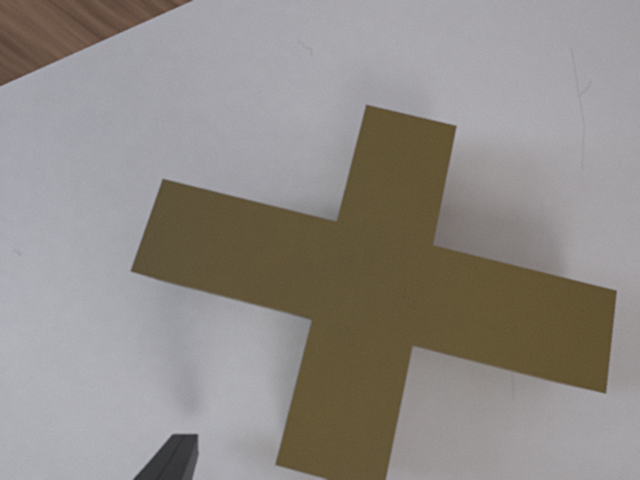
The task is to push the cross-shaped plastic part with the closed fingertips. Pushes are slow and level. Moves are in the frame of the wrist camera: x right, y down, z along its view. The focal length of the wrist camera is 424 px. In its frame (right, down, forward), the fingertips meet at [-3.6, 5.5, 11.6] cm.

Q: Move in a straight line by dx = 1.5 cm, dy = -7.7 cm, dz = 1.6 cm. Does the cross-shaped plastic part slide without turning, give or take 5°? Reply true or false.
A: false
